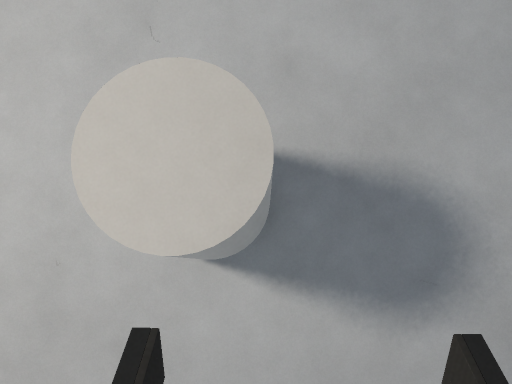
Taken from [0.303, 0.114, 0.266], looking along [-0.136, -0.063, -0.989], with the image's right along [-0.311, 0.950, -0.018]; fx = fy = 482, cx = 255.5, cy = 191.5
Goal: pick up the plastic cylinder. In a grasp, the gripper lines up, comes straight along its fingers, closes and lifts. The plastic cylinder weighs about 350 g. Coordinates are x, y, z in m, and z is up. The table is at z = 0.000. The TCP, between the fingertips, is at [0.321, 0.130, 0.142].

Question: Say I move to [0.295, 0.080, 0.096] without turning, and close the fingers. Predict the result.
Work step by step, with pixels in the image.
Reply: Open fingertips: [82, 212] and [278, 215]
Their height above the table: 0.096 m
Way in: clear.
The fingers overlap it by 0.022 m from their tips.
Width at the pads: 0.061 m
Once gripped, the pads press on it about 20° from head-on.
Weight: about 350 g
Center of mass: [196, 182]
The pads can hold that.
Answer: It's held firmly, and lifts cleanly.

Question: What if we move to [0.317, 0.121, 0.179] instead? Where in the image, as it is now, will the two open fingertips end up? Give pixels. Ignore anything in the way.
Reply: [78, 350] and [481, 358]

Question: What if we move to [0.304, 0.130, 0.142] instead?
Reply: [185, 285] and [464, 290]

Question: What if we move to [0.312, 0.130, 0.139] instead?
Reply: [177, 314] and [452, 320]

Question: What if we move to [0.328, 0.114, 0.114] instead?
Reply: [126, 340] and [356, 344]

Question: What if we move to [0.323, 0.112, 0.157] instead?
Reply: [68, 349] and [391, 356]
